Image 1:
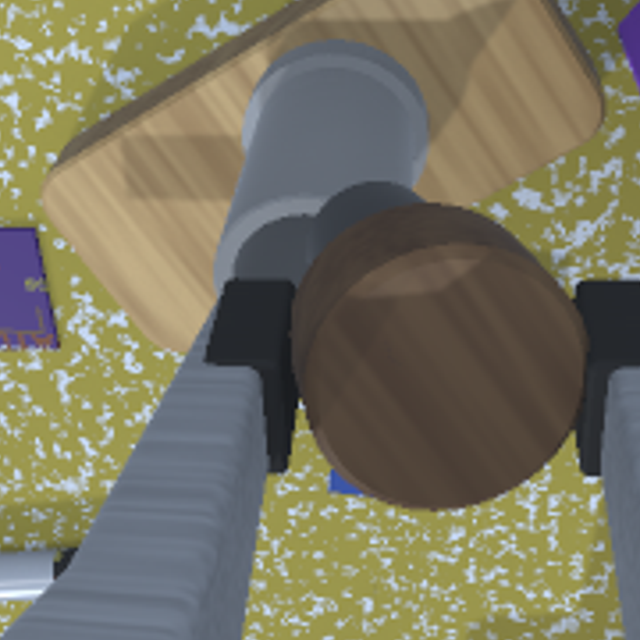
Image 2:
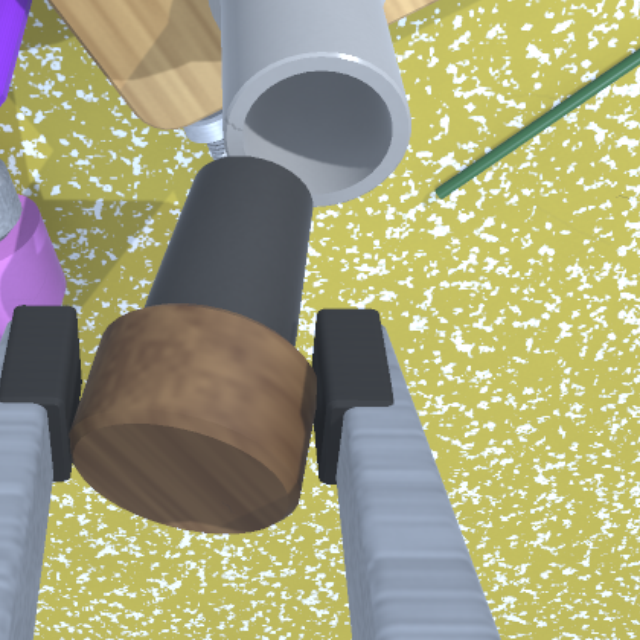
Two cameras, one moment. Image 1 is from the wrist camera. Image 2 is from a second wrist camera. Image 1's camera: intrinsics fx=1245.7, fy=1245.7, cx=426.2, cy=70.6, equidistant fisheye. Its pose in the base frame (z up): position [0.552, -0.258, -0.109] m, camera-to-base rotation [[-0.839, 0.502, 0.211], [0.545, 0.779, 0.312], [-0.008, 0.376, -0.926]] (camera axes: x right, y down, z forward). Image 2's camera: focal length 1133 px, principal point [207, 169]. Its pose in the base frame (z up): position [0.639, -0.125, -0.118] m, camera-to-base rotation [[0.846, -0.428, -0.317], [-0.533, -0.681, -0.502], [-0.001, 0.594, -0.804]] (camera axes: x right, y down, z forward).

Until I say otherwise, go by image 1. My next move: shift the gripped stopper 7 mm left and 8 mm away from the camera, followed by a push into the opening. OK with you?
Not yet. Swing the gripped stopper's rear end 10 deg left and 14 deg away from the camera, pivoting on its tip. Then make that move, and slide it straight in.
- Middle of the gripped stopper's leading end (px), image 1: [374, 246]
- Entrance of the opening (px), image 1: [310, 283]
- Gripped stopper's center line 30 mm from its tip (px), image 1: [430, 347]
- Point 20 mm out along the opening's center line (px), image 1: [293, 383]
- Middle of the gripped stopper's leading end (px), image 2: [252, 198]
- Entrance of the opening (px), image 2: [317, 135]
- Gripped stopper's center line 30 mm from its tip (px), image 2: [199, 404]
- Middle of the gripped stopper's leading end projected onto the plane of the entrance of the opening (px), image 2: [251, 180]
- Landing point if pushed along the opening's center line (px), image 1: [376, 231]

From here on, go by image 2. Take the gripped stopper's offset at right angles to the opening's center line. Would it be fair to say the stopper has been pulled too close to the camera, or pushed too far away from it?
pushed

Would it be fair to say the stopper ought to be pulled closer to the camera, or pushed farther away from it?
pulled
